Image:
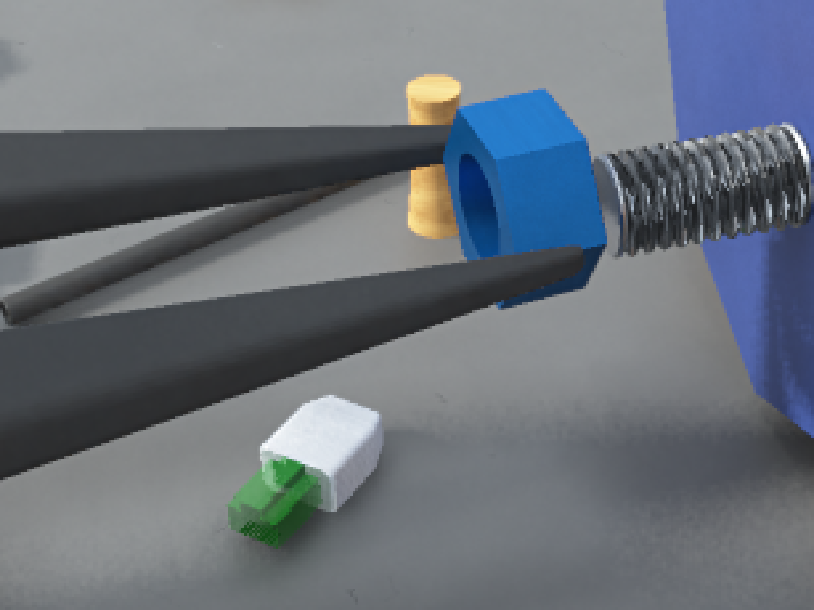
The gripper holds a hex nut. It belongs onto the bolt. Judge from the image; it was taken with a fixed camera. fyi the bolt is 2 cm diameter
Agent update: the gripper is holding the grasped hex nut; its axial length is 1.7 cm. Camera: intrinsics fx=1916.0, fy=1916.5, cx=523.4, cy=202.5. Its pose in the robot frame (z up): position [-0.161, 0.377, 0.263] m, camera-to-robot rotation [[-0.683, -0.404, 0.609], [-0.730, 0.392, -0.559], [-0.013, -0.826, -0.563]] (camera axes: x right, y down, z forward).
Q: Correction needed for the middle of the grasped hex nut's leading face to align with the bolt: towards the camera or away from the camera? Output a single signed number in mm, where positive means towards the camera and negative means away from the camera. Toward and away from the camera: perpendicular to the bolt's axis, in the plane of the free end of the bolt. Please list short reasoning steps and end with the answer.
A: Leading end at [566, 188], bolt at [604, 206]
Gap along the axis ≈ 6.4 mm
Pushed straight on, it lands at [600, 182]
Its miss has a component of 0.3 px towards the camera
Scale that way ≈ 1.42 px/mm
Offset = 0.3 / 1.42 = 0.2 mm
So: -0.2
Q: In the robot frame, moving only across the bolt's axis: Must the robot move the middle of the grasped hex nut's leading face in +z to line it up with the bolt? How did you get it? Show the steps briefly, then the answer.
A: Move down in the image ≈ 4.5 mm, along [-0.51, 0.27, -0.82]
Move away from the camera ≈ 0.2 mm, along [0.72, -0.37, -0.58]
z: 4.5 × -0.82 + 0.2 × -0.58 = -3.8 mm
So: No
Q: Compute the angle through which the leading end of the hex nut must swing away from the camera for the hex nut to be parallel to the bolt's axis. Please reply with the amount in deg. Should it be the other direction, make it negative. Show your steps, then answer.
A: If it were straight, the hex nut would be seen about 76° from end-on
It's seen about 71° from end-on
Its rear end leans 76 - 71 = 5° towards the camera, so its leading end points away from the camera
So: -5
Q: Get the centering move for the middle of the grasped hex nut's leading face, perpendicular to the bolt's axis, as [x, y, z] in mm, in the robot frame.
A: [-2.2, 1.1, -3.7]
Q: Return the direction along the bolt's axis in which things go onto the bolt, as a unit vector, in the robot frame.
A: [-0.46, -0.89, 0.00]
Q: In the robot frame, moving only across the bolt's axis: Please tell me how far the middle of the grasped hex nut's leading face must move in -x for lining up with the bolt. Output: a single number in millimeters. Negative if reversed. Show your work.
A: Move down in the image ≈ 4.5 mm, along [-0.51, 0.27, -0.82]
Move away from the camera ≈ 0.2 mm, along [0.72, -0.37, -0.58]
x: 4.5 × -0.51 + 0.2 × 0.72 = -2.2 mm
So: +2.2
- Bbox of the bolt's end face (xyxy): [589, 157, 619, 255]
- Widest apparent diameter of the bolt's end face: 100 px
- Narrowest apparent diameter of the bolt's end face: 26 px
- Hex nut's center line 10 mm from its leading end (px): [515, 200]
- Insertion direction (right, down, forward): [0.96, -0.16, 0.22]
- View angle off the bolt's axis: 75°
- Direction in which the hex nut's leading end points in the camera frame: [0.93, -0.23, 0.30]
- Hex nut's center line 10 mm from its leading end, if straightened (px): [513, 197]
